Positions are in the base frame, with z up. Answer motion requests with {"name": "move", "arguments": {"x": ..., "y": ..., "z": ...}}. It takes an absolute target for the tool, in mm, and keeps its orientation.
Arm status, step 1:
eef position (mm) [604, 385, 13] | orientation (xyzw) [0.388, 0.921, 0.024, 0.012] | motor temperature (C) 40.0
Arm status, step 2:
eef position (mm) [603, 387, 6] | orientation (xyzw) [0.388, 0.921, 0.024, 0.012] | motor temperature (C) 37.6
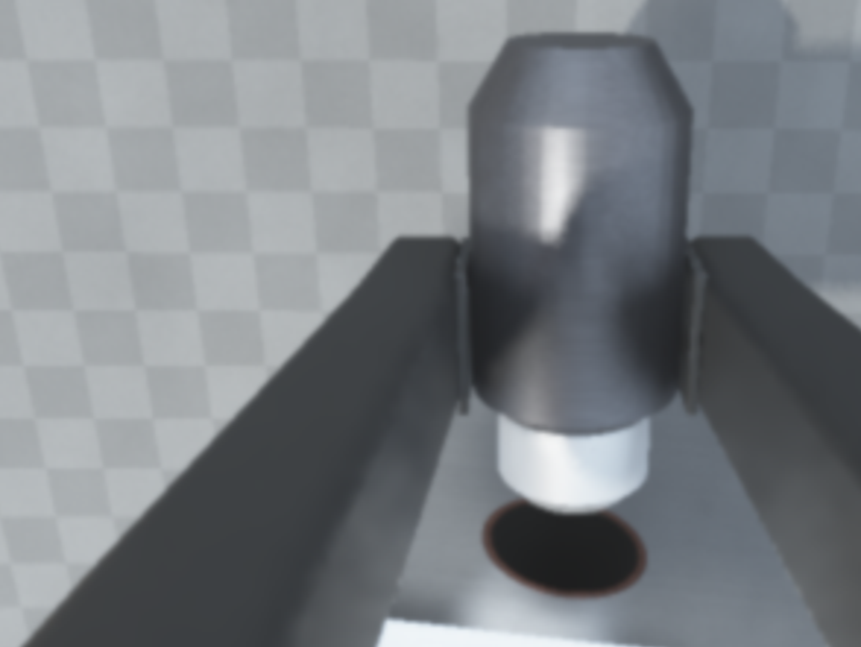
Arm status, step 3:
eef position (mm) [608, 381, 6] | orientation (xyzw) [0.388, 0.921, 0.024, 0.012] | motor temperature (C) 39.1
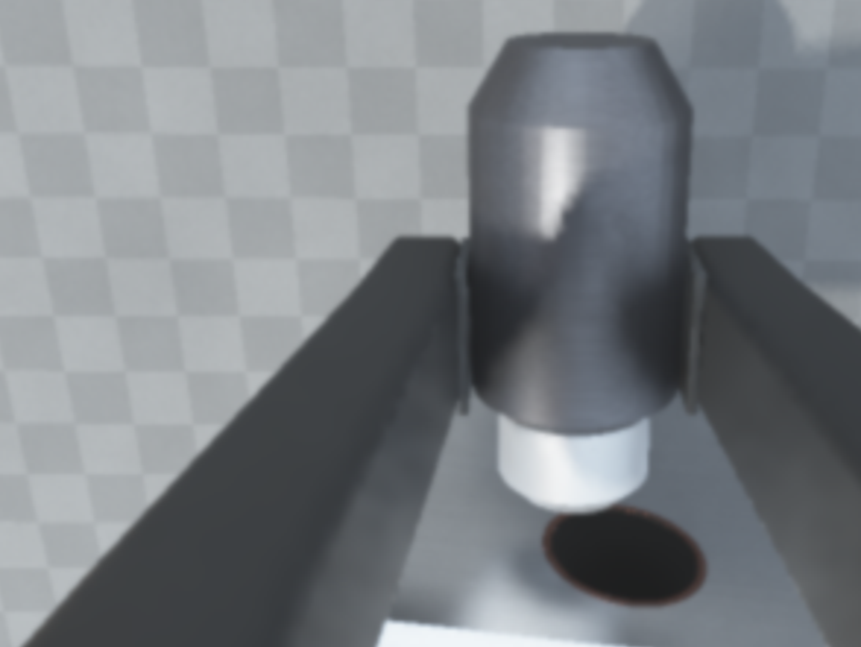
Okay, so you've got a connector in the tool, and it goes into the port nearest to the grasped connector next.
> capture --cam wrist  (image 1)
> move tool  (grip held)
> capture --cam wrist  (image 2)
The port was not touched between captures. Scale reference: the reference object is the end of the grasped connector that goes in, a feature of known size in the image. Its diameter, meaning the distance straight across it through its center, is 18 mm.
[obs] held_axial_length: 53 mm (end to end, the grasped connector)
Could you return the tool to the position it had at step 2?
{"name": "move", "arguments": {"x": 603, "y": 387, "z": 6}}
